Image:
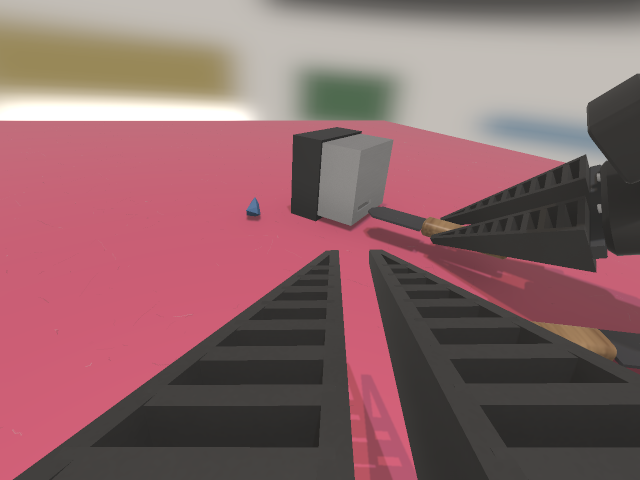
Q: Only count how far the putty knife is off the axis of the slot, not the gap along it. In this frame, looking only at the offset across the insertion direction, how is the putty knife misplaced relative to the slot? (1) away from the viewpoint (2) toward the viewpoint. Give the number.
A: 2
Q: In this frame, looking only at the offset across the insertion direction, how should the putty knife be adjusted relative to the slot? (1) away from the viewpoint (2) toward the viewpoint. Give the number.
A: 1
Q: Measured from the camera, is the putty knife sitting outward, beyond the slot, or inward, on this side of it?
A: Inward
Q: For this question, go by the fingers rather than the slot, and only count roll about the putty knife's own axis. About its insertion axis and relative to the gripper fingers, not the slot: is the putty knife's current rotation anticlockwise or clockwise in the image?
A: clockwise
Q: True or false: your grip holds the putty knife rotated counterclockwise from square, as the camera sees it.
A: False
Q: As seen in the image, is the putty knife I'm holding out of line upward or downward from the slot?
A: downward
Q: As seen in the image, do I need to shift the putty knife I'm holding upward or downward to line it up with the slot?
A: upward
